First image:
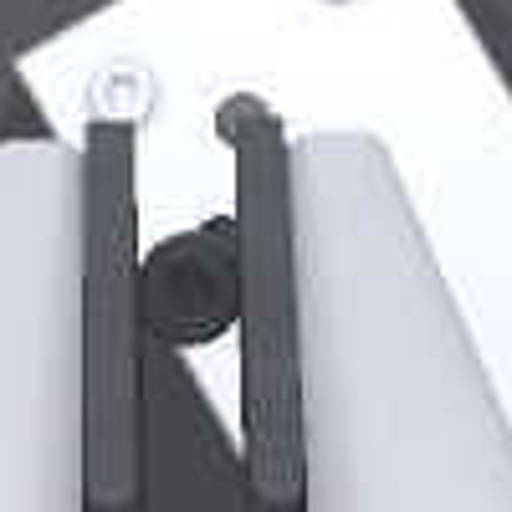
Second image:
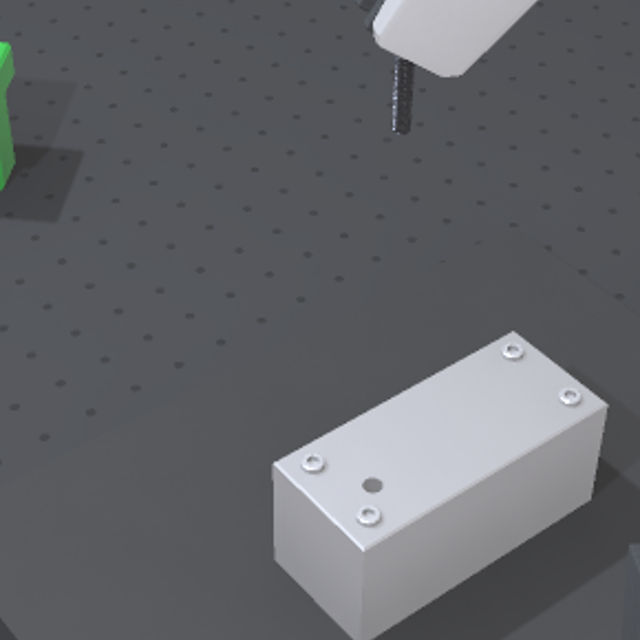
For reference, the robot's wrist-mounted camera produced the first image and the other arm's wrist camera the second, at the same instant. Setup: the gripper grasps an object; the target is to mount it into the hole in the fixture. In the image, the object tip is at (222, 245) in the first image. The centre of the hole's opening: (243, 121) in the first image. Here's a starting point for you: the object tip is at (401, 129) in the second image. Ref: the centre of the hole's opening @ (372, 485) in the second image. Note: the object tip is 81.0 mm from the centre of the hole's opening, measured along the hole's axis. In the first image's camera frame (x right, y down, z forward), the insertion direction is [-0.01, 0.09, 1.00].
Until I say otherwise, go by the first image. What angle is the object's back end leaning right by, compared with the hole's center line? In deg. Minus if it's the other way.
-2
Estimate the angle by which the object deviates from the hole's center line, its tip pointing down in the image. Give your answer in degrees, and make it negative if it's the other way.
0
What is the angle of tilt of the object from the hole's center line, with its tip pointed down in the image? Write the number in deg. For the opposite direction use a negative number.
0
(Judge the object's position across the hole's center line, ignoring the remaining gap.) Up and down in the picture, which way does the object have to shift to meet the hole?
Up
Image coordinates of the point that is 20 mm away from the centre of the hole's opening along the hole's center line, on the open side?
(239, 137)
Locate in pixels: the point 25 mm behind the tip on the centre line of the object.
(190, 288)
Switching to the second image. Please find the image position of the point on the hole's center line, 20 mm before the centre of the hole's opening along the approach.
(376, 410)
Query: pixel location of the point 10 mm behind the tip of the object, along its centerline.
(404, 76)
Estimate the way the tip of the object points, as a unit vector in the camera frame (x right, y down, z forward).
[-0.02, 0.72, 0.70]
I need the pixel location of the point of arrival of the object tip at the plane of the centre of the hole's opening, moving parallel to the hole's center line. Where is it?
(383, 484)
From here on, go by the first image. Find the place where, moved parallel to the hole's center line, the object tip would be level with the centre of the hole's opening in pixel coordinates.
(244, 152)
